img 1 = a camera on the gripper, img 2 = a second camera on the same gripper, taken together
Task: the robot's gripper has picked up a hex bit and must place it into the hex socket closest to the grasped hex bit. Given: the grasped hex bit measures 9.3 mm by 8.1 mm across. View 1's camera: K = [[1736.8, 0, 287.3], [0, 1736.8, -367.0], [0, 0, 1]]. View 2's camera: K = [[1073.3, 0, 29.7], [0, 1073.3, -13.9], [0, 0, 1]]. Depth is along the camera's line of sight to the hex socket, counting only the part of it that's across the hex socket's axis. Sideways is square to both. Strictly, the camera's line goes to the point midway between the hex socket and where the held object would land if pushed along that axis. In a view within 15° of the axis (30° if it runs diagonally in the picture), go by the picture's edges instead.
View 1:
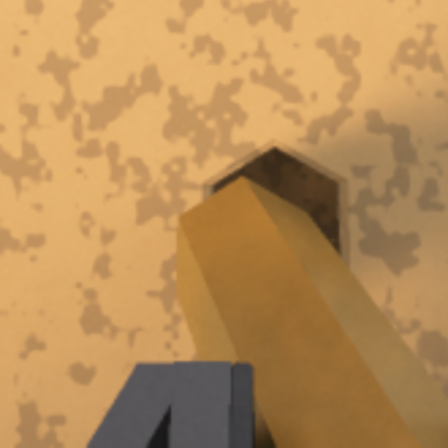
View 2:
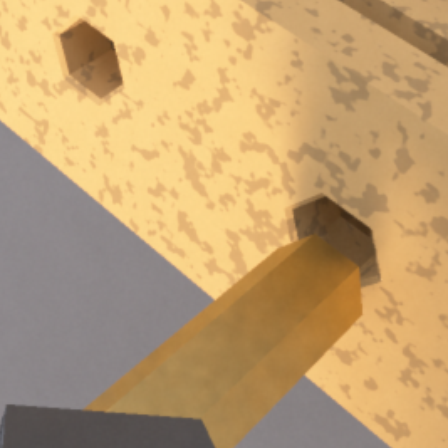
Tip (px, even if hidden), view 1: [240, 251]
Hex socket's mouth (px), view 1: [275, 225]
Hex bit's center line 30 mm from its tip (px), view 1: [330, 417]
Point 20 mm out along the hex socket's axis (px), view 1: [271, 309]
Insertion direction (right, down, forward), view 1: [0.00, 0.12, 0.99]
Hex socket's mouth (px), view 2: [331, 243]
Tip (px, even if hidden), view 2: [322, 278]
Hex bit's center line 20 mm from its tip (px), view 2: [202, 388]
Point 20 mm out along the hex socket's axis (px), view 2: [198, 369]
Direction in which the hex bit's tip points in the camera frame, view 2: [0.66, -0.24, 0.71]
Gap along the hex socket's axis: 2.1 mm
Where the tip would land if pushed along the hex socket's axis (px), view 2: [334, 266]
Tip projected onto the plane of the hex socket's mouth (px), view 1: [241, 243]
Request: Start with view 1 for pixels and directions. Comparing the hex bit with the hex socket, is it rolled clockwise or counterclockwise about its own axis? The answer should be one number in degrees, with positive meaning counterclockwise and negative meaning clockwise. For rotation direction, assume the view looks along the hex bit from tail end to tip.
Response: -1
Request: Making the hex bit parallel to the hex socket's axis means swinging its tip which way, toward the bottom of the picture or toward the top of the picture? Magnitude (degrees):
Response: Down, 1°
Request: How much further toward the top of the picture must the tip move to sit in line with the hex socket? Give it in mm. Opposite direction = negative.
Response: 1.1
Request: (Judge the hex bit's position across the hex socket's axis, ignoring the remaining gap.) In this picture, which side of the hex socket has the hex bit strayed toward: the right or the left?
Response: It has strayed toward the left.
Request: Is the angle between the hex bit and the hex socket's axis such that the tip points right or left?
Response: Left
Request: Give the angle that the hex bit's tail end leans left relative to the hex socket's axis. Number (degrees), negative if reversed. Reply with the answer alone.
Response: -10
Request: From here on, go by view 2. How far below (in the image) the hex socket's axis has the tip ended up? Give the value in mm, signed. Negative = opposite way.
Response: 1.6
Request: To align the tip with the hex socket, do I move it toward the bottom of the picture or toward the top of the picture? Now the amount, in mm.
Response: Up, 1.6 mm
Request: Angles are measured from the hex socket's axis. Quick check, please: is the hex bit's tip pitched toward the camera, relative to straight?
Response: No
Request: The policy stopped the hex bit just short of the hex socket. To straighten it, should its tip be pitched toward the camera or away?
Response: Its tip should be pitched toward the camera.
